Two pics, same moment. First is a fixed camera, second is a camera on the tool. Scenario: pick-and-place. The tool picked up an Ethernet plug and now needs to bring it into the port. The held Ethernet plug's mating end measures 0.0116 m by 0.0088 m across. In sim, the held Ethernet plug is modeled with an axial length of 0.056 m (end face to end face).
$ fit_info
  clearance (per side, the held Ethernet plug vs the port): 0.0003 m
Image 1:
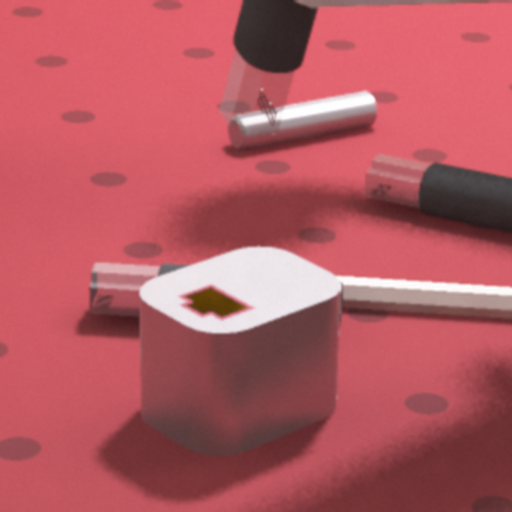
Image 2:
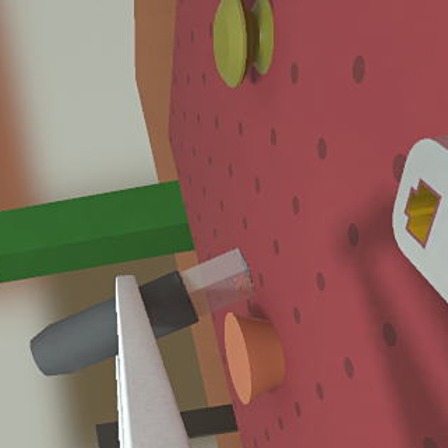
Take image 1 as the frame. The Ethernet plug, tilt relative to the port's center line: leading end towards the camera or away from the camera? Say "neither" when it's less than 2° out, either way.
Away
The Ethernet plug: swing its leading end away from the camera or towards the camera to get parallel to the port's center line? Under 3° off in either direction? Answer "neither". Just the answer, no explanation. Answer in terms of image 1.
Towards
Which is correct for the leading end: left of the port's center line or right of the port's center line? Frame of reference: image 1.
Right
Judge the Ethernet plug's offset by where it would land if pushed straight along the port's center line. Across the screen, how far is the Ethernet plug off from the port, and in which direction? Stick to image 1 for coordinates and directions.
6.1 mm to the right
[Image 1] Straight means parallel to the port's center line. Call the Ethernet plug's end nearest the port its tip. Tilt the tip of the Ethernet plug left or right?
Right
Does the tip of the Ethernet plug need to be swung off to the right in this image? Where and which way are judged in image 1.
Yes.
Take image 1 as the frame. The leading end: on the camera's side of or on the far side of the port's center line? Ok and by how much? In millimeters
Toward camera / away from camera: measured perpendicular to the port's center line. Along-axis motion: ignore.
Camera's side, 2.9 mm
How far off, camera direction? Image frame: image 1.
2.9 mm too close to the camera.
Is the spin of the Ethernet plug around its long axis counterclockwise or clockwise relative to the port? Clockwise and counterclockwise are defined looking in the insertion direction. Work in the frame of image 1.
Clockwise
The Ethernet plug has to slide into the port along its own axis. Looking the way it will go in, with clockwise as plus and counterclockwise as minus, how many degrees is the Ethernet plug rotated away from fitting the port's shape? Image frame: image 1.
+14°
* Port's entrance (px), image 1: x=216, y=302
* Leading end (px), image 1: x=249, y=118
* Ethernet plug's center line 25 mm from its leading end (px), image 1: x=279, y=8
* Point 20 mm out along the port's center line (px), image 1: x=217, y=212
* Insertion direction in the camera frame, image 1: [-0.06, 0.87, 0.49]
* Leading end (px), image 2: x=247, y=271
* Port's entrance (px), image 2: x=422, y=213
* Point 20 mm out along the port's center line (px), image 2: x=335, y=228
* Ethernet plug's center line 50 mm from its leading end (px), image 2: x=62, y=348
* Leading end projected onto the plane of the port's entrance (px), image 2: x=421, y=242
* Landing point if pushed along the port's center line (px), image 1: x=246, y=309
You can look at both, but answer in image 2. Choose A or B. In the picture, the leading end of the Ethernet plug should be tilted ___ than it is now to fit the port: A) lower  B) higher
A
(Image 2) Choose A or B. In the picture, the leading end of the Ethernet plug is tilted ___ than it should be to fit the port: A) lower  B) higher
B
